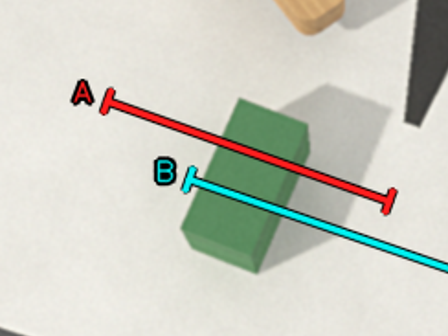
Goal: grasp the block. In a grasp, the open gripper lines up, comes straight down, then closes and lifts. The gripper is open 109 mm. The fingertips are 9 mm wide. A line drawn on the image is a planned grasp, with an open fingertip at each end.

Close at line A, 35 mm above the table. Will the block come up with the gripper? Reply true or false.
false
